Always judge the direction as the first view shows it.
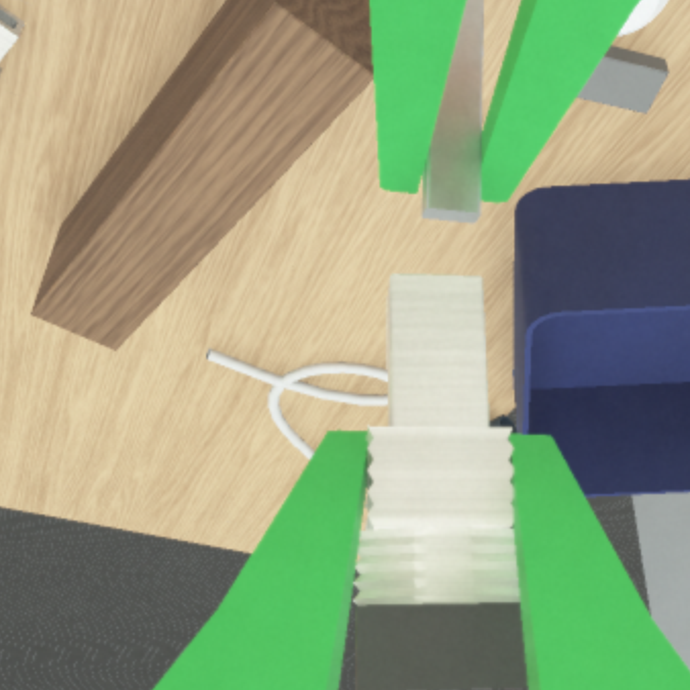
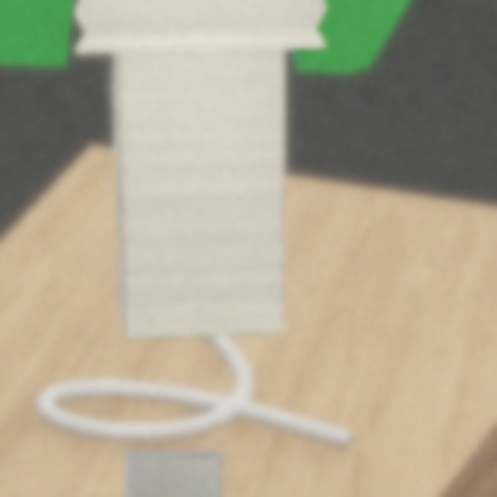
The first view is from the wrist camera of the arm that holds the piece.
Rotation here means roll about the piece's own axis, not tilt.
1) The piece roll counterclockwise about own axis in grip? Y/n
No
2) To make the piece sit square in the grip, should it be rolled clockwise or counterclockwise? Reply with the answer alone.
Counterclockwise
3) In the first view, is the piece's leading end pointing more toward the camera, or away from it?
Away
